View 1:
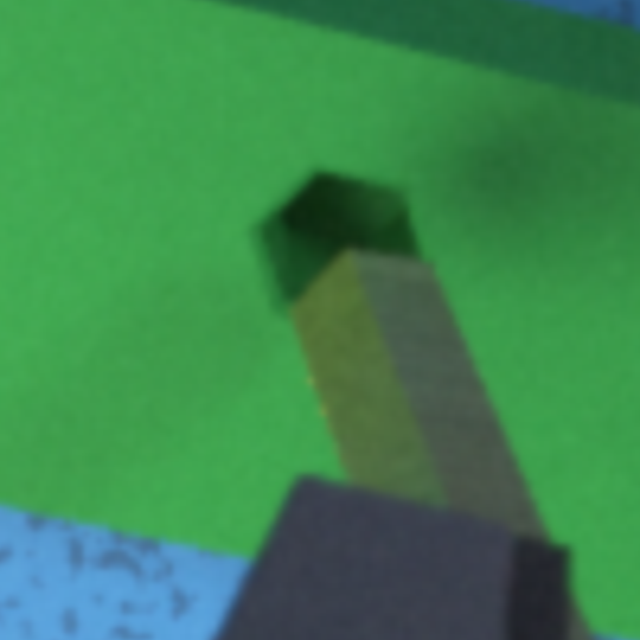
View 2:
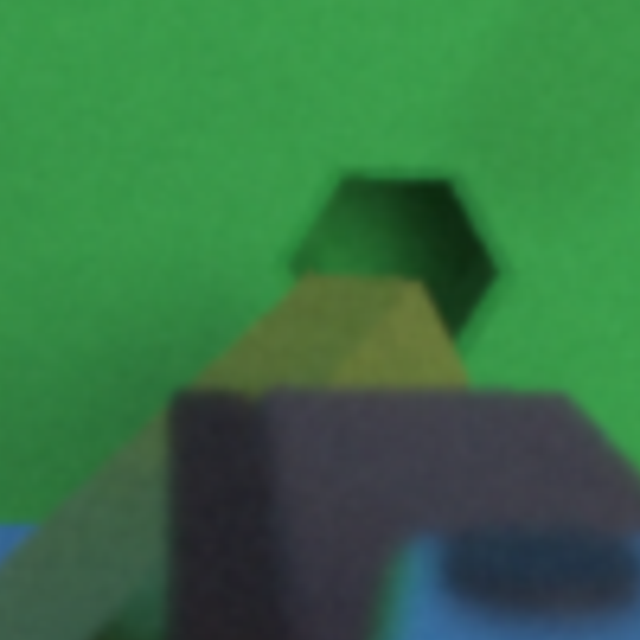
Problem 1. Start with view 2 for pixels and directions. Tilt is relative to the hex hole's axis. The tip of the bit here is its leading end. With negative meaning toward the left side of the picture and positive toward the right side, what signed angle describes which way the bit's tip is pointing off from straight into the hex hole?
+10°

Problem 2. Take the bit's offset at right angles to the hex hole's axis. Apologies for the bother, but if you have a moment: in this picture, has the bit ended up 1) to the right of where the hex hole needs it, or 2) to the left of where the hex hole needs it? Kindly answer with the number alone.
2

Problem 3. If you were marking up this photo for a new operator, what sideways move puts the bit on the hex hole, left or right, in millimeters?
Right, 1 mm

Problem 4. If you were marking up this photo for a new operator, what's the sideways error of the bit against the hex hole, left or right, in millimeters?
Left, 1 mm

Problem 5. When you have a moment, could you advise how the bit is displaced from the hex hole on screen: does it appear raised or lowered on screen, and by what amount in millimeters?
Lowered, 2 mm
